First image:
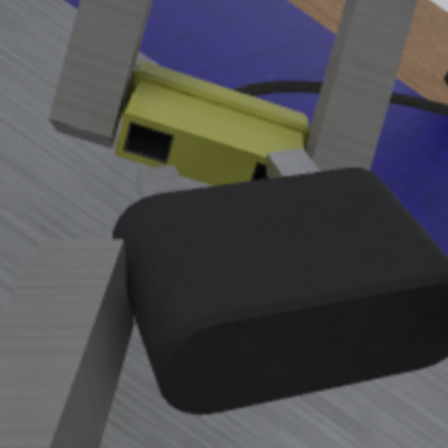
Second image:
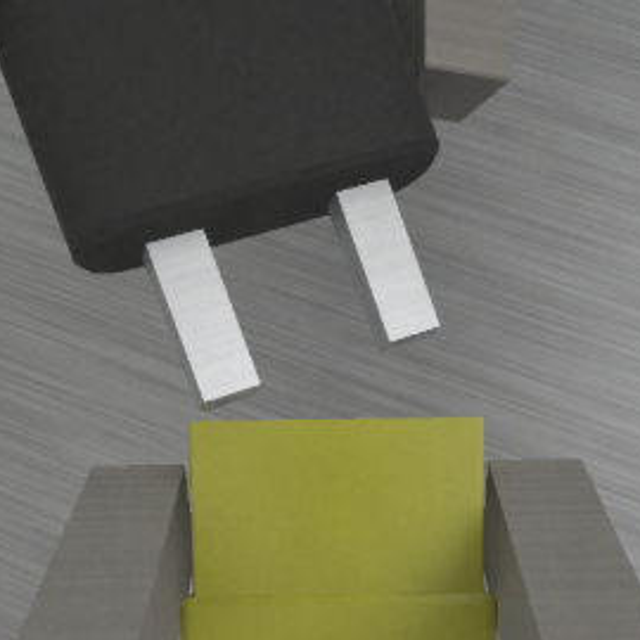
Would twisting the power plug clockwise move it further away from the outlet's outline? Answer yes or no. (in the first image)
No

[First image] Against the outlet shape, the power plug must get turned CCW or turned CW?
CW

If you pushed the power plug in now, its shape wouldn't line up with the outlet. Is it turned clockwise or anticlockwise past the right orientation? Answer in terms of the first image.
It's turned anticlockwise past it.

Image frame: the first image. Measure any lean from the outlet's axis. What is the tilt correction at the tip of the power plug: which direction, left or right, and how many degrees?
Right, 19°

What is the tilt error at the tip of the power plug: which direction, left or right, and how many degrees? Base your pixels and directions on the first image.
Left, 19°

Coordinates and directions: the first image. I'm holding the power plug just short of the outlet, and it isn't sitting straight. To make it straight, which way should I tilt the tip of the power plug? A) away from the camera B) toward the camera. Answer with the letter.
A

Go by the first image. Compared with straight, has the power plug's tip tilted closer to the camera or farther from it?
Closer to the camera.

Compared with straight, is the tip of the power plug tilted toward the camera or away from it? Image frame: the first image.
The tip is tilted 5° toward the camera.

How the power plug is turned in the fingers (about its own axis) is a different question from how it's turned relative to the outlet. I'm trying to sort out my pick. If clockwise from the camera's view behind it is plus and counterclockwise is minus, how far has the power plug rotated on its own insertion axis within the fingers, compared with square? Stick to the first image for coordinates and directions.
3°

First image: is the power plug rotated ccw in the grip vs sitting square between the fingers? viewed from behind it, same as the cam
no

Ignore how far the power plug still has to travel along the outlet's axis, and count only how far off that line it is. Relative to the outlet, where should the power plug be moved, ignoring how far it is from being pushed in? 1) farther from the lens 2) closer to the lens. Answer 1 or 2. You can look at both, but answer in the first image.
1

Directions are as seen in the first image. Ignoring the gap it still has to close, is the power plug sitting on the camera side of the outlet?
Yes

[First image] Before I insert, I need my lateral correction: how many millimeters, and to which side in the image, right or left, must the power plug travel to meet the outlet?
2 mm, left

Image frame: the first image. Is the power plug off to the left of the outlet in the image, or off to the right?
It's off to the right.

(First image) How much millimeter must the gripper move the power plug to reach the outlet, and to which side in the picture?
2 mm to the left
